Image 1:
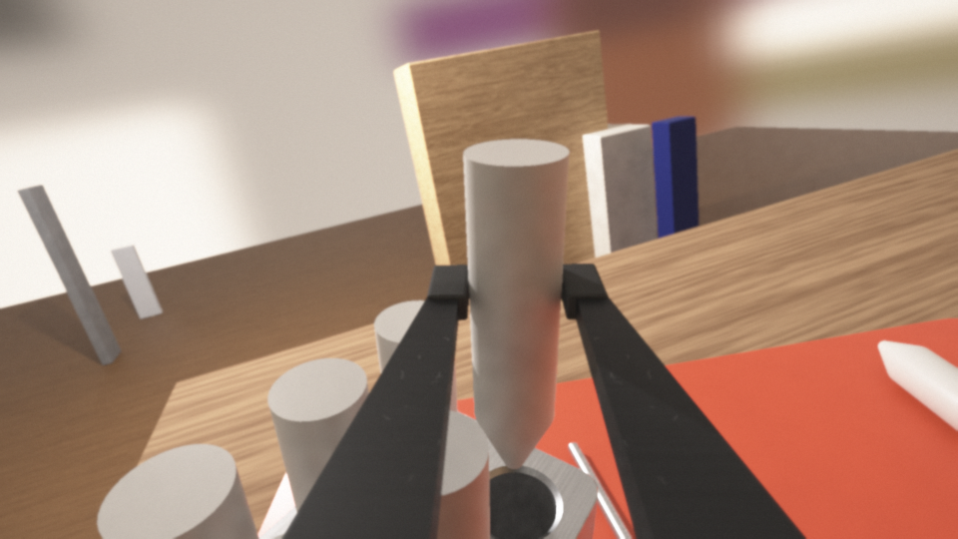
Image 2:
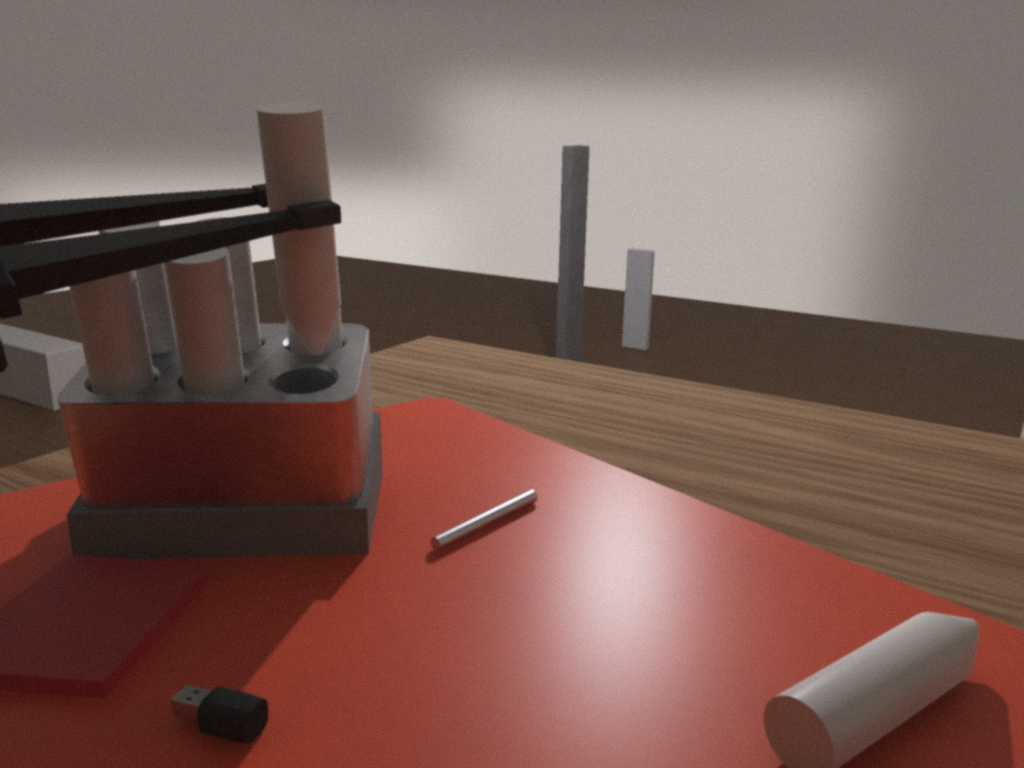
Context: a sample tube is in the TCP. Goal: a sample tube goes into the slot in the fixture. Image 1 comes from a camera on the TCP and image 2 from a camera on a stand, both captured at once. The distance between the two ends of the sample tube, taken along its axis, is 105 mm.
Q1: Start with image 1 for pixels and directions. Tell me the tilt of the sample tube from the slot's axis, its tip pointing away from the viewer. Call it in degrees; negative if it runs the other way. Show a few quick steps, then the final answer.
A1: Tip at [513, 461]
50 mm back along its center line: [514, 339]
If it were straight, that would be at [515, 337]
The difference has a component of 1.7 px toward the viewer
At about 1.95 px/mm, that's 1.7 / 1.95 = 0.9 mm
Its back end leans asin(0.9 / 50) = 1° that way, so its tip points away from the viewer
Answer: 1

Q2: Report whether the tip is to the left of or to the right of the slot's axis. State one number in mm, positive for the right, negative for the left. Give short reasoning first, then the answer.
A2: Tip at [513, 461], slot at [516, 501]
Gap along the axis ≈ 10.9 mm
Pushed straight in, it lands at [513, 484]
Its miss has a component of 2.9 px to the left
Scale that way ≈ 2.95 px/mm
Offset = 2.9 / 2.95 = 1.0 mm
Answer: -1.0

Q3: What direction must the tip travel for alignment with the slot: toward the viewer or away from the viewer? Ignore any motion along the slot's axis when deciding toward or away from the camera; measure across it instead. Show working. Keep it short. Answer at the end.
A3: Image 1: tip at [513, 461], slot at [516, 501]
Image 2: tip at [315, 351], slot at [304, 377]
Let g be the gap along the axis, d the offset away from image 1's camera, and s the offset to the right in image 1
s ≈ -1.0 mm
In image 1 it looks 12.2 mm out along the axis: 0.63 g + 0.78 d = 12.2
In image 2 it looks 11.1 mm out along the axis: 0.89 g + 0.15 d - 0.42 s = 11.1
Solving: g = 10.8 mm, d = 6.9 mm
Answer: toward

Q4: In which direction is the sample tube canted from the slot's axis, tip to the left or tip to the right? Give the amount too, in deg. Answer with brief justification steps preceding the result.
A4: Tip at [513, 461]
50 mm back along its center line: [514, 339]
If it were straight, that would be at [515, 337]
The difference has a component of 1.1 px to the left
At about 3.43 px/mm, that's 1.1 / 3.43 = 0.3 mm
Its back end leans asin(0.3 / 50) = 0° that way
Answer: 0°
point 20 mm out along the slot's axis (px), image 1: [517, 457]
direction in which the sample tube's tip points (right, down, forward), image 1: [0.03, 0.89, 0.45]
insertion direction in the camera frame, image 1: [0.02, 0.90, 0.44]
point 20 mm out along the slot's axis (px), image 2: [300, 337]
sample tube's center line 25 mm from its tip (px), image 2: [310, 299]
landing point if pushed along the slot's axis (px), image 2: [317, 373]
